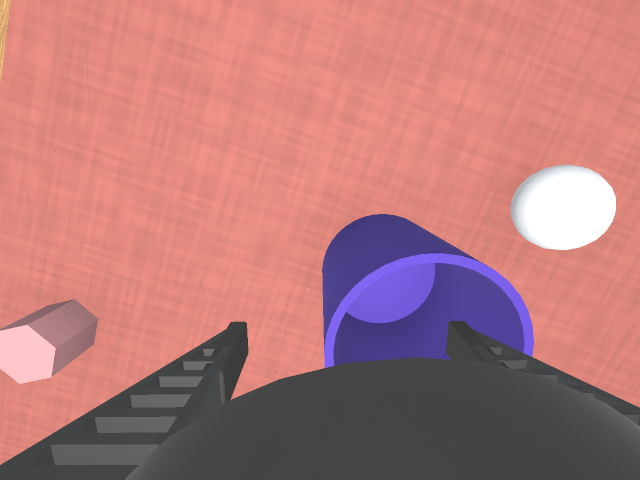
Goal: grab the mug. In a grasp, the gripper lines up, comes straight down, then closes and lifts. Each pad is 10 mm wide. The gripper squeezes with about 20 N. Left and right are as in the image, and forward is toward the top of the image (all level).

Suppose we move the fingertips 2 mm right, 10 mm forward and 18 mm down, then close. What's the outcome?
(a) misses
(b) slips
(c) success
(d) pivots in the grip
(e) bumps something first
c

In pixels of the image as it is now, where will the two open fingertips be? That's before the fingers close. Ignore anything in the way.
(260, 294) and (436, 293)

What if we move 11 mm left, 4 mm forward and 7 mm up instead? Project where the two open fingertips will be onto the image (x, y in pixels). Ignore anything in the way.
(211, 337) and (424, 336)

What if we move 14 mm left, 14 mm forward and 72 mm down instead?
(248, 253) and (376, 252)

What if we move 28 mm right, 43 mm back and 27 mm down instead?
(322, 391) and (476, 390)

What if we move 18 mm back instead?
(250, 379) and (442, 378)
